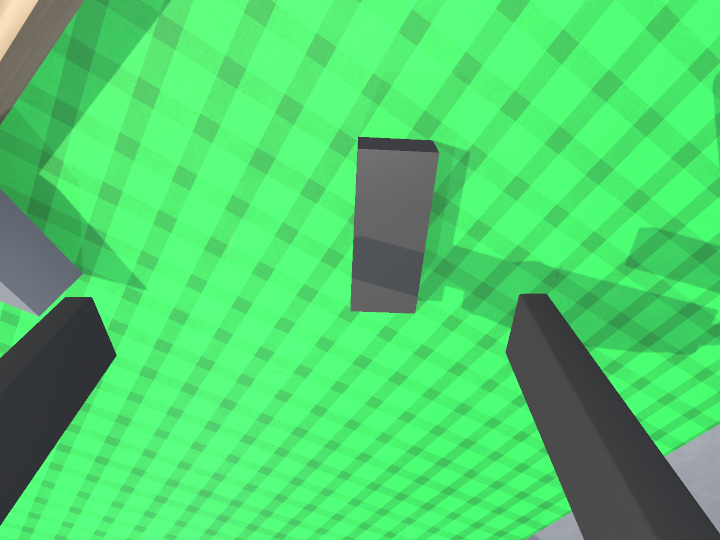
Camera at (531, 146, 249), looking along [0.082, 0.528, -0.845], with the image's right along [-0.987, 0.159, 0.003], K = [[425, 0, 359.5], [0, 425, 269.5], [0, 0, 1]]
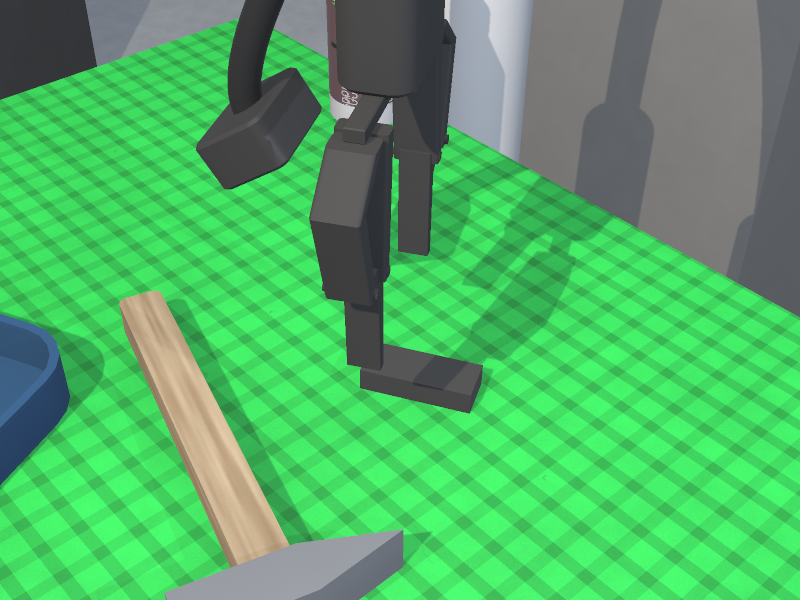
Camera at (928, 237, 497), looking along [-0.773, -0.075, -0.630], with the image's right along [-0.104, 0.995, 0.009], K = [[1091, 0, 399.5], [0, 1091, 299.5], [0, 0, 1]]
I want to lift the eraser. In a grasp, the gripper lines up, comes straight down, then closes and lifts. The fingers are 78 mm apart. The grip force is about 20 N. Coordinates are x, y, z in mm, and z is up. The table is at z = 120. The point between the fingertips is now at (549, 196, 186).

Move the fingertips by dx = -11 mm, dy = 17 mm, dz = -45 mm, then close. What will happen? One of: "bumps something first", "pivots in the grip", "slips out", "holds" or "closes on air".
closes on air
